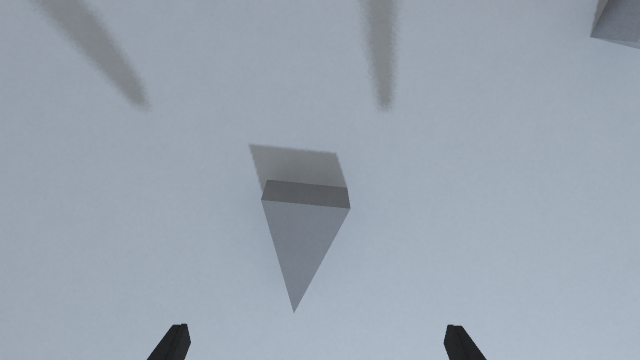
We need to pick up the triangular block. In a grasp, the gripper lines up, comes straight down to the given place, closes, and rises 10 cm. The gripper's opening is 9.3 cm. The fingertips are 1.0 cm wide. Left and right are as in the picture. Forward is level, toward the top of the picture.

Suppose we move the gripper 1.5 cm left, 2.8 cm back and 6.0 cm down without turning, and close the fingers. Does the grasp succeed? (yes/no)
yes
